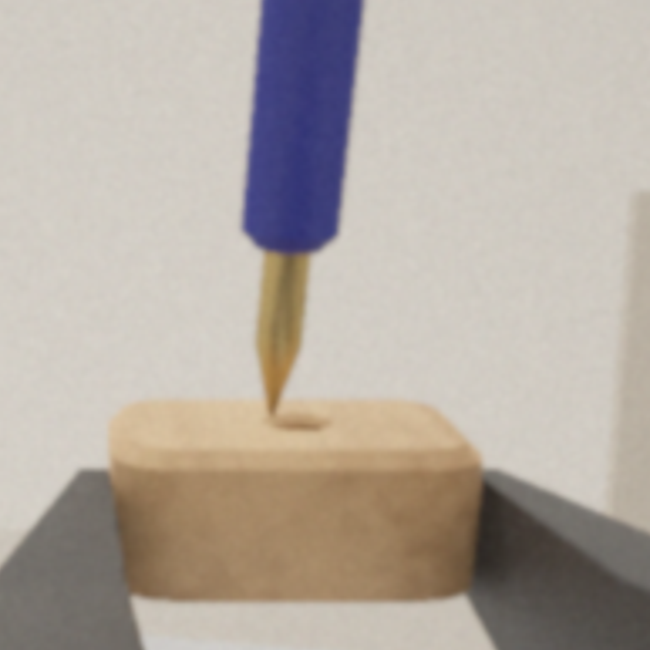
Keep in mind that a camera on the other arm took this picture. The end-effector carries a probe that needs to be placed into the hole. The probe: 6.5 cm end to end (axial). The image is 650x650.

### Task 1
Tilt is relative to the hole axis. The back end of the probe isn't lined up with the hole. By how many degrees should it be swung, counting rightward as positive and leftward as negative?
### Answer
-2.8°
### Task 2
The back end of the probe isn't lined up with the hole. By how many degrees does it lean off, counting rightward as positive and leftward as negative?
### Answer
+2.8°
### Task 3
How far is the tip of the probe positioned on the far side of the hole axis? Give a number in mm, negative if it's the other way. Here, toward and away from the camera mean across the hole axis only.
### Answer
2.4
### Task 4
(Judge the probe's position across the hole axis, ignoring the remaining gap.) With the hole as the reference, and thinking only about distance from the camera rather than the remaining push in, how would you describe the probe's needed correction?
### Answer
Closer to the camera
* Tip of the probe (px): (271, 414)
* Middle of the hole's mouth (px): (298, 422)
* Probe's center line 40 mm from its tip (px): (305, 67)
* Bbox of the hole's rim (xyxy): [270, 415, 326, 429]
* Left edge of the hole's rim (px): (270, 420)
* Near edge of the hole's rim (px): (298, 429)
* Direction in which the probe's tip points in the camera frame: [-0.05, 0.94, 0.33]
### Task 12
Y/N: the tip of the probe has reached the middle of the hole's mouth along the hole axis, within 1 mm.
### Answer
Yes
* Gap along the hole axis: 0.2 mm
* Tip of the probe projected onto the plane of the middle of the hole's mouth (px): (271, 415)
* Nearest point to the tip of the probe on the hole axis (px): (298, 420)
